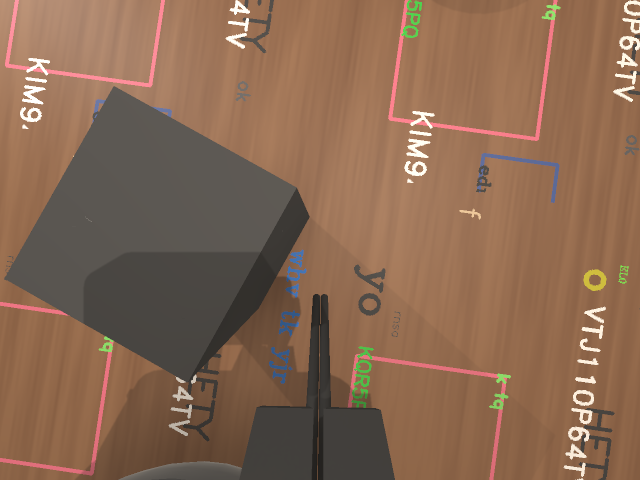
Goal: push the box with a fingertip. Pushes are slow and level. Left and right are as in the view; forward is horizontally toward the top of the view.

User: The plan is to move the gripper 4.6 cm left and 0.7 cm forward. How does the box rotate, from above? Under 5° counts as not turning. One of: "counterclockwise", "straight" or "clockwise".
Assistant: clockwise

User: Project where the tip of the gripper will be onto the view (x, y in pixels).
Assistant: [213, 290]

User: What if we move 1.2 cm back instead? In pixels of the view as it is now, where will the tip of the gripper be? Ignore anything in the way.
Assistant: [320, 333]

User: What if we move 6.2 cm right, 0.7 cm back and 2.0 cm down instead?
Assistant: [442, 309]

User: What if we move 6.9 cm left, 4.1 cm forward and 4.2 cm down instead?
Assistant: [205, 219]

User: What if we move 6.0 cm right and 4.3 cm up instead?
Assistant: [557, 350]
